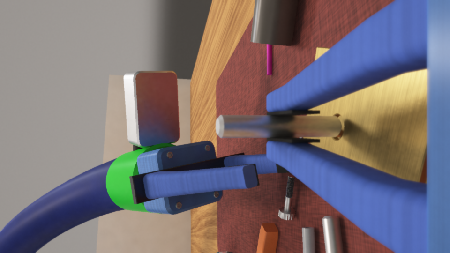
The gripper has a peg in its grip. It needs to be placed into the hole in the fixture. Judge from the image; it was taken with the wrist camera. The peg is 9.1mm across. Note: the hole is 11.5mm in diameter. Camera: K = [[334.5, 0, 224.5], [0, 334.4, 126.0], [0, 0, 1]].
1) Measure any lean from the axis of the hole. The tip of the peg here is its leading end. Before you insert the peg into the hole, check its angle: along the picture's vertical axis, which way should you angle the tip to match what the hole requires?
Down

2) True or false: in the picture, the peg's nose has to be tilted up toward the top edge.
False

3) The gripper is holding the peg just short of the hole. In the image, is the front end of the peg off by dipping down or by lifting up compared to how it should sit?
up

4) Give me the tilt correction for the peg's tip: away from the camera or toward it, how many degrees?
Toward the camera, 4°

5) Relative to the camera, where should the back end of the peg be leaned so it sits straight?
Away from the camera

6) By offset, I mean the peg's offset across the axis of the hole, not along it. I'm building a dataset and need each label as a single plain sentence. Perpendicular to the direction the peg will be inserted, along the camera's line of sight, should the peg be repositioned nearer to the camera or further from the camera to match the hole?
It should be repositioned further from the camera.

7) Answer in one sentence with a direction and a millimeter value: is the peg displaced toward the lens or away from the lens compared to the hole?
It is displaced 5 mm toward the lens.

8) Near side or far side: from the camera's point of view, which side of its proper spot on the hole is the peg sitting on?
Near side
